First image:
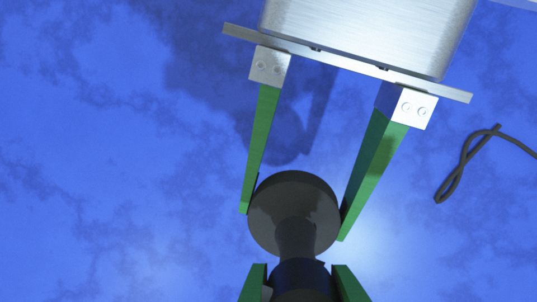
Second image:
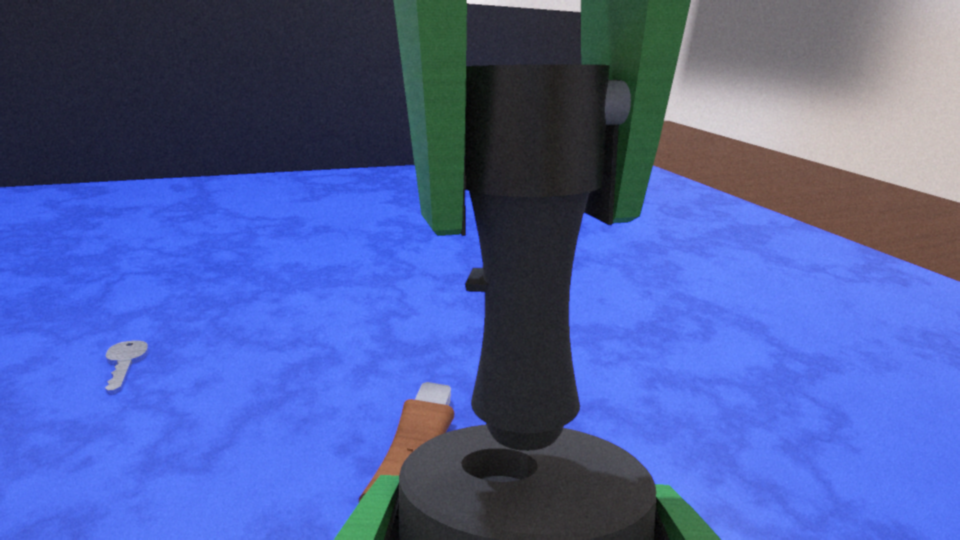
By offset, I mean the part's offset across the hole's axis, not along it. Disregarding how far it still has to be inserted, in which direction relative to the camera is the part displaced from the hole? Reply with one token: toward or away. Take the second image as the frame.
toward
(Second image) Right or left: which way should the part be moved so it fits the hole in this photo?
left
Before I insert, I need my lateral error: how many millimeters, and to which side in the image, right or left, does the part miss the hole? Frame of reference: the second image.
5.2 mm, right
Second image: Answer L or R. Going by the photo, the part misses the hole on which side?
R
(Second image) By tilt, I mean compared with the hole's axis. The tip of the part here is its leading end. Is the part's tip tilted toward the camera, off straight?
No.
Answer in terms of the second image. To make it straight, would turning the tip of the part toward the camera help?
Yes
